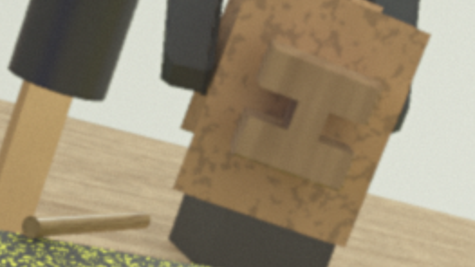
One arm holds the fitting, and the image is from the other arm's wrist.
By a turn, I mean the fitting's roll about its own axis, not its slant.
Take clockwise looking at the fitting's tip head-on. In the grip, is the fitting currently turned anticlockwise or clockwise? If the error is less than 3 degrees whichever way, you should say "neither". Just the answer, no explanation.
clockwise
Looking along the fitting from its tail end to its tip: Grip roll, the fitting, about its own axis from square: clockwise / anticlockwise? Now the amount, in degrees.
anticlockwise, 9 degrees
